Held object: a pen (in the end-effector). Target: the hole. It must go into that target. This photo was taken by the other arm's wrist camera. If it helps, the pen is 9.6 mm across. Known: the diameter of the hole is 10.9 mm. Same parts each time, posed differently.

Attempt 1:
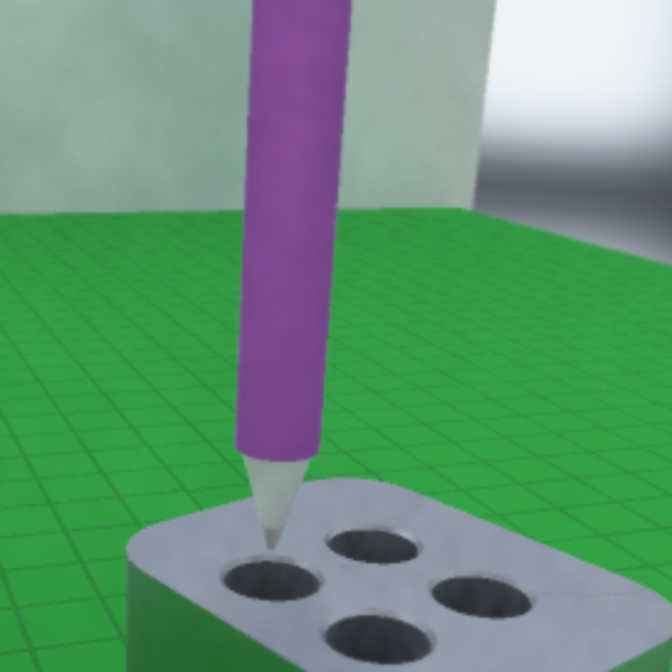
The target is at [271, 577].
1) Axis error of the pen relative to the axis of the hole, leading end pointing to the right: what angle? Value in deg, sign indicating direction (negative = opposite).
0
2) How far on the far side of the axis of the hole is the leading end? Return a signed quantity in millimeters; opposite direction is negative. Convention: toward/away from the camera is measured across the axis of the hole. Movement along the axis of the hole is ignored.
4.1
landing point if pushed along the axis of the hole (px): [270, 561]

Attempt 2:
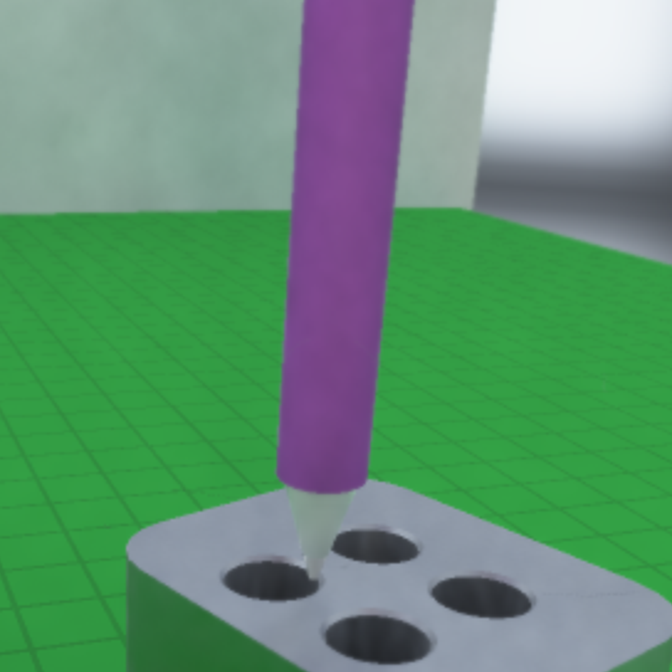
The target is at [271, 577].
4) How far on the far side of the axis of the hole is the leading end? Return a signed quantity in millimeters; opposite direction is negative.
-3.5
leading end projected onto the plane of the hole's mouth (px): [312, 593]

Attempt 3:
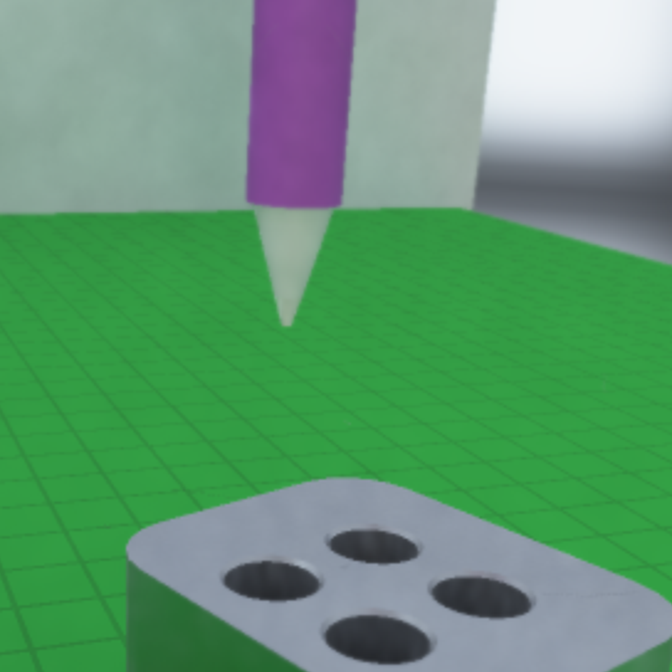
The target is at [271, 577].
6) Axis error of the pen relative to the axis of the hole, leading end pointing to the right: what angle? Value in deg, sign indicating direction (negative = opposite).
0
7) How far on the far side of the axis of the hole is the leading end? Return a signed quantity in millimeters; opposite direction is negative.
0.0
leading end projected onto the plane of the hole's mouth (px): [271, 577]

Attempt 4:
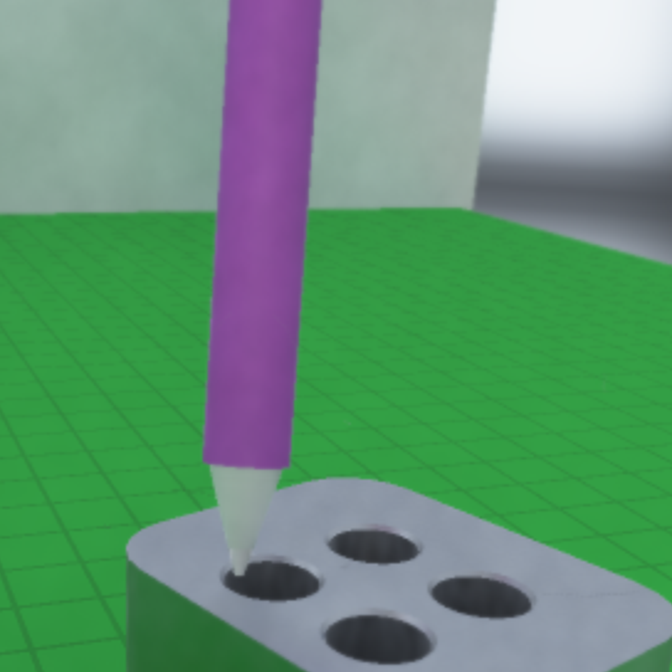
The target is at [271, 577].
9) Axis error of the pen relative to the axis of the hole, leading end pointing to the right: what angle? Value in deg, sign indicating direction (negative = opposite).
-1
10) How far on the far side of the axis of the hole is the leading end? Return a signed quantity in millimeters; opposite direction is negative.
-3.0
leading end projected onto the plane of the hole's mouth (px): [238, 587]

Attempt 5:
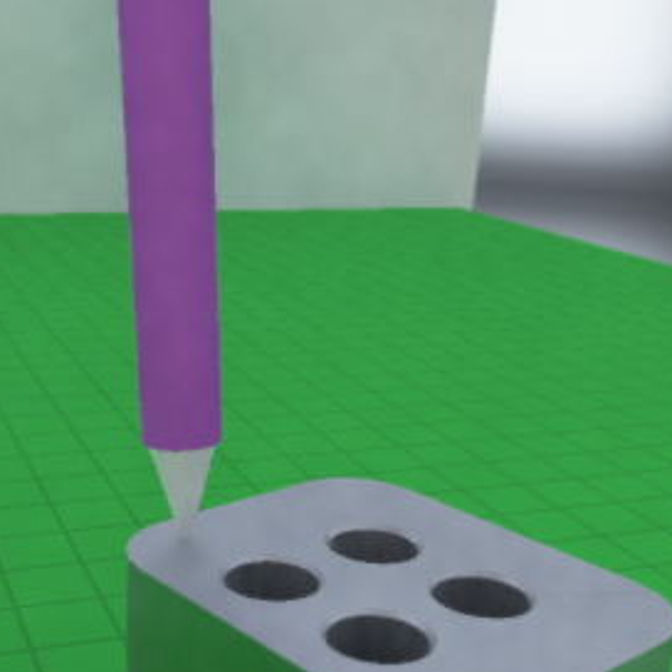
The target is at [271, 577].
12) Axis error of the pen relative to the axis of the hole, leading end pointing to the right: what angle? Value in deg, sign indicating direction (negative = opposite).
4
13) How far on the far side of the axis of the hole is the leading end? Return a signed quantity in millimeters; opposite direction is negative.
9.6
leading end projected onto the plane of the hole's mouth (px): [185, 539]

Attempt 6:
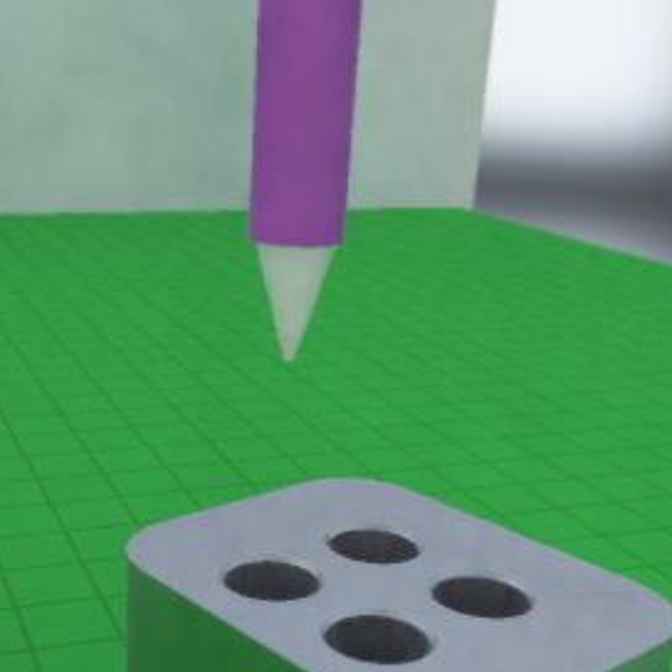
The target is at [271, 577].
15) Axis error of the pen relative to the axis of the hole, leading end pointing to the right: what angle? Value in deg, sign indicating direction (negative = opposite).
0
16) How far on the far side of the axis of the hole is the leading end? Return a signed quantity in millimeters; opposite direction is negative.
-0.3
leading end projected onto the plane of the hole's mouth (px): [275, 578]

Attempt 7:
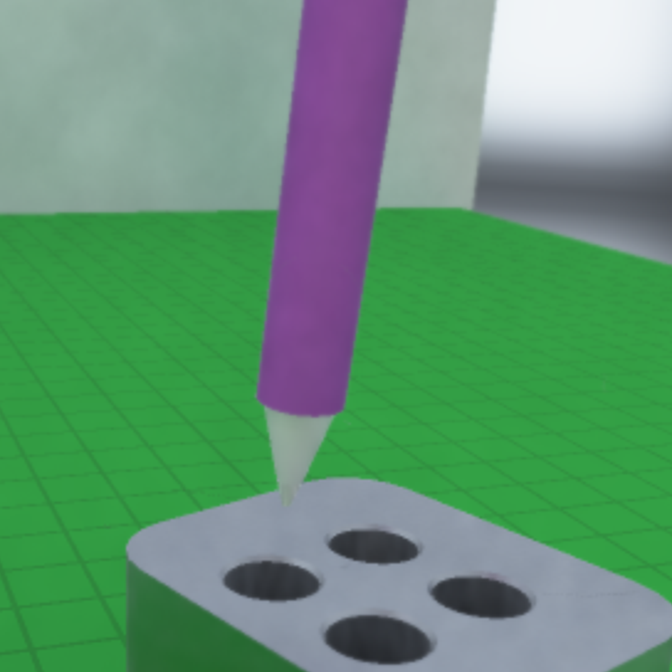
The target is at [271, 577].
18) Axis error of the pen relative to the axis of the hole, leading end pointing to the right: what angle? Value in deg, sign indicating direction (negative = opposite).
-4
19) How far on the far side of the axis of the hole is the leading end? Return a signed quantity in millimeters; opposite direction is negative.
1.6
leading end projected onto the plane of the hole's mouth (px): [282, 571]

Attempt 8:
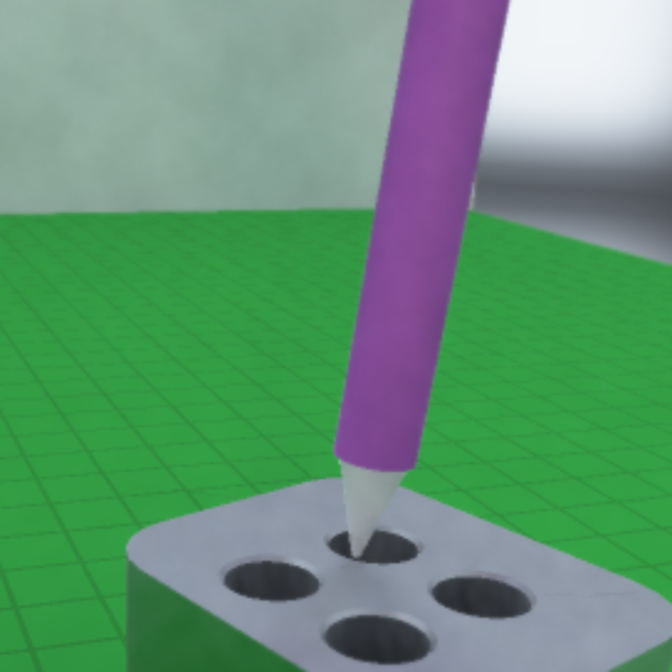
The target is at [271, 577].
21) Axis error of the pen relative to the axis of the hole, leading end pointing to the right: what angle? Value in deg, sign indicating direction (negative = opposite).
-5
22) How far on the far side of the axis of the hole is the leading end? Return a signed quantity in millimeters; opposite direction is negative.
7.2
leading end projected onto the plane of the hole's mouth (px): [355, 557]
